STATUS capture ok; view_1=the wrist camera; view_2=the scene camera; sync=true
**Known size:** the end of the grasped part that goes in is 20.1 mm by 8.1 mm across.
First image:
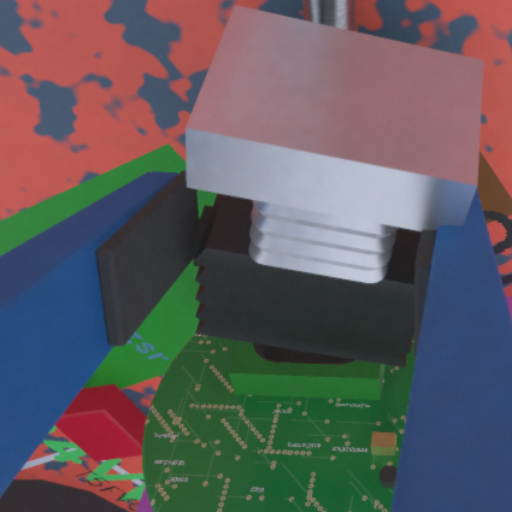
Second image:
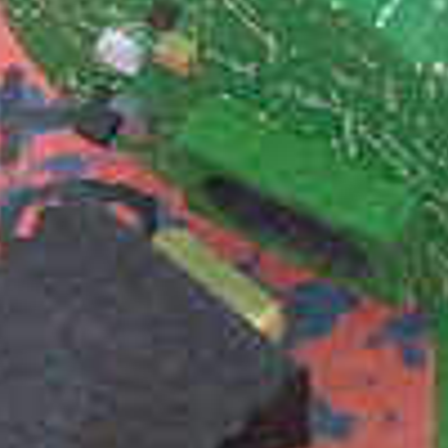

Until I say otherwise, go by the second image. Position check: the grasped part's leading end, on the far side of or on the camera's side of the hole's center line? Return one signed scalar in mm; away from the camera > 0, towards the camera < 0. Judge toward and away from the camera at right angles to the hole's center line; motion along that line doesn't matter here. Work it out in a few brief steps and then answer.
The second image: tip at [227, 278], hole at [286, 227]
The first image: tip at [308, 324], hole at [311, 339]
Let g be the gap along the axis, d the offset away from the second image's camera, and s the offset to the right in the second image
s ≈ -2.8 mm
In the second image it looks 8.8 mm out along the axis: 0.93 g + 0.36 d = 8.8
In the first image it looks -0.1 mm across the axis (right is positive): 0.57 d - 0.82 s = -0.1
Solving: g = 11.1 mm, d = -4.2 mm
=> -4.2
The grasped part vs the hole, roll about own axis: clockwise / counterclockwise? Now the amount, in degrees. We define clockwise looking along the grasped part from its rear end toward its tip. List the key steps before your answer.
Across its tip, its midline runs from [169, 232] to [285, 324]
Matched to the hole, that would run from [169, 232] to [285, 324]
So it's rolled about 0°
=> 0°
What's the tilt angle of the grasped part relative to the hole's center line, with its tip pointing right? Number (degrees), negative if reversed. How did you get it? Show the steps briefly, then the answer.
Tip at [227, 278]
10 mm back along its center line: [169, 332]
If it were straight, that would be at [185, 345]
The difference has a component of 19.5 px left
At about 8.41 px/mm, that's 19.5 / 8.41 = 2.3 mm
Its rear end leans asin(2.3 / 10) = 13° that way, so its tip points right
=> 13
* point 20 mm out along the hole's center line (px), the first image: [300, 275]
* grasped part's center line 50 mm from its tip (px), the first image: [339, 148]
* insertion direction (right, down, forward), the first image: [-0.02, 0.73, 0.68]
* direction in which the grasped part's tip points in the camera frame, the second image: [0.65, -0.60, 0.46]
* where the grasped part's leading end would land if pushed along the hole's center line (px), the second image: [273, 204]
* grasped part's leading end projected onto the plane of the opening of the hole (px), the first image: [314, 359]
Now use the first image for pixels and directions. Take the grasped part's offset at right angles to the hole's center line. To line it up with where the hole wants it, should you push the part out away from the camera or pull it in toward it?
Push out
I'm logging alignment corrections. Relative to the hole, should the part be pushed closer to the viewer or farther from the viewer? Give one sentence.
It should be pushed farther from the viewer.
